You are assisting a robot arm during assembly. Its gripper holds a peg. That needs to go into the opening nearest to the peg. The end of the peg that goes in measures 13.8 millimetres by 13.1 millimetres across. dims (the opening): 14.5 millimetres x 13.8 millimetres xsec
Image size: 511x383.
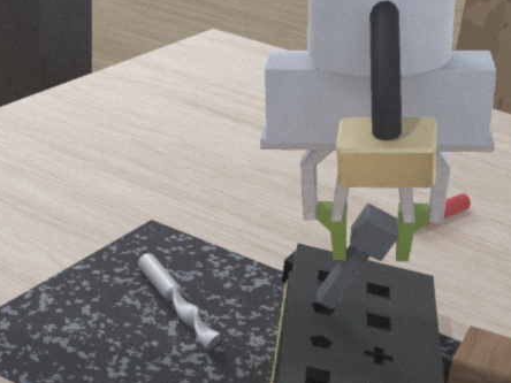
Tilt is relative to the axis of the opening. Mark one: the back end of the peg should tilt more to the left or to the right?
left
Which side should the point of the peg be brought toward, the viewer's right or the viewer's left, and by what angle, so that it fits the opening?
The viewer's right, 16°
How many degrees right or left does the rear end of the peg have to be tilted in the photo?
16° left.
